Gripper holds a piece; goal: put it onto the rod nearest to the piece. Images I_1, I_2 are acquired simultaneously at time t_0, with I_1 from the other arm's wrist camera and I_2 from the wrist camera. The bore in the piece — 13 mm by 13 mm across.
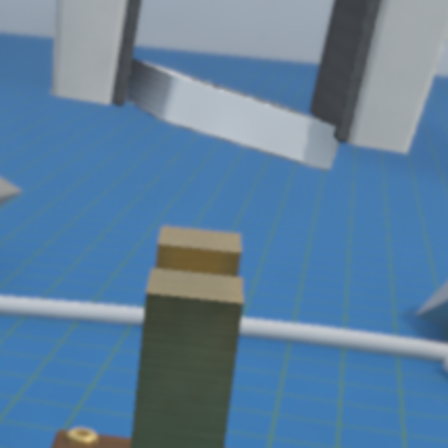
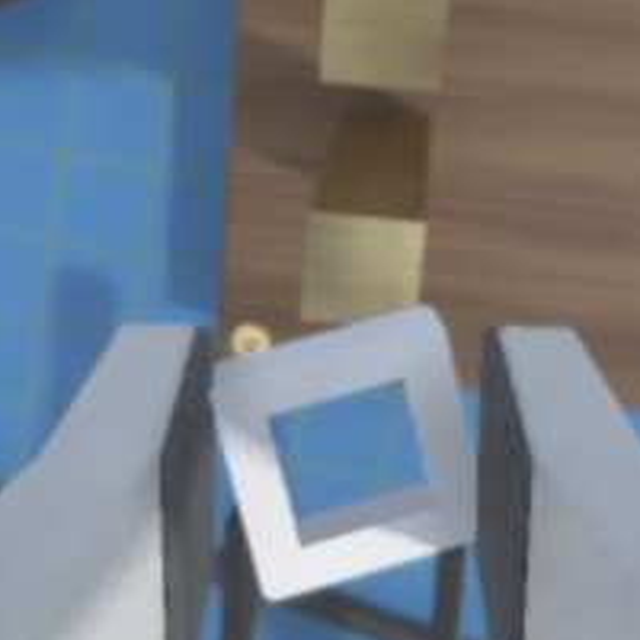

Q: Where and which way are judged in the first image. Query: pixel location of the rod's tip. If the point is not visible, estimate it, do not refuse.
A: (195, 285)
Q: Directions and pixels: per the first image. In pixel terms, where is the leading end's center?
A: (219, 133)
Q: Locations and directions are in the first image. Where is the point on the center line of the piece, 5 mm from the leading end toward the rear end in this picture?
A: (233, 92)
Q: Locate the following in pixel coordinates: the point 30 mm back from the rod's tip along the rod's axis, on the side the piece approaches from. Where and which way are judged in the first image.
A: (223, 50)
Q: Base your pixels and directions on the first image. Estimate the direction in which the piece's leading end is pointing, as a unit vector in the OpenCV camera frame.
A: [-0.30, 0.91, 0.29]
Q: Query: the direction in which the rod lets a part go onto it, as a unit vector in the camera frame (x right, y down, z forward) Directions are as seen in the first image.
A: [-0.08, 0.93, 0.35]
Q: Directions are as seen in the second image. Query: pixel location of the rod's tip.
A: (362, 272)
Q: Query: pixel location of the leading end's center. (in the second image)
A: (345, 438)
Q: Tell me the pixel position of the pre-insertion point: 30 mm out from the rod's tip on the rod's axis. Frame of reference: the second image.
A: (337, 404)
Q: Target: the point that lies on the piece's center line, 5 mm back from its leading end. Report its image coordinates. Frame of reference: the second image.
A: (353, 463)
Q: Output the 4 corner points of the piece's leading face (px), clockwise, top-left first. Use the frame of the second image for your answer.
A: (205, 364), (431, 302), (479, 507), (262, 572)
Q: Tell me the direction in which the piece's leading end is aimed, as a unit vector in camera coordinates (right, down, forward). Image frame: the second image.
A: [-0.14, -0.17, 0.98]
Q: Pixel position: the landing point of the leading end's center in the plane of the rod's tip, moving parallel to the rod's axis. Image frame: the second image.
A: (361, 341)
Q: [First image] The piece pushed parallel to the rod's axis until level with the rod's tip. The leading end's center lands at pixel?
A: (199, 302)
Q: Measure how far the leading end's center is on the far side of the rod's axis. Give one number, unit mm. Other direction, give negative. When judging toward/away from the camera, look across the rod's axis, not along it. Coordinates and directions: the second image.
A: 8
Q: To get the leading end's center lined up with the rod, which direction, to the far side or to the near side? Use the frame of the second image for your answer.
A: Near side
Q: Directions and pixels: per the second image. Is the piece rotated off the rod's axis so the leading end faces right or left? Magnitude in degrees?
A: Left, 12 degrees
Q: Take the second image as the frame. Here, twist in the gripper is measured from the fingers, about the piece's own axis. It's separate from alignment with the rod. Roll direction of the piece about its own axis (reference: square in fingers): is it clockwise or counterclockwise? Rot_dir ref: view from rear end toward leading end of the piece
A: Counterclockwise
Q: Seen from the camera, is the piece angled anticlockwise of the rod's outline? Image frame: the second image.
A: Yes
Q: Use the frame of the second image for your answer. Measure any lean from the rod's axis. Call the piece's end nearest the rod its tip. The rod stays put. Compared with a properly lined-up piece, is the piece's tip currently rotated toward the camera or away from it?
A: The tip is rotated 6° away from the camera.
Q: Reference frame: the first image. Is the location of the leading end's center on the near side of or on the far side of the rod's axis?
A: Near side
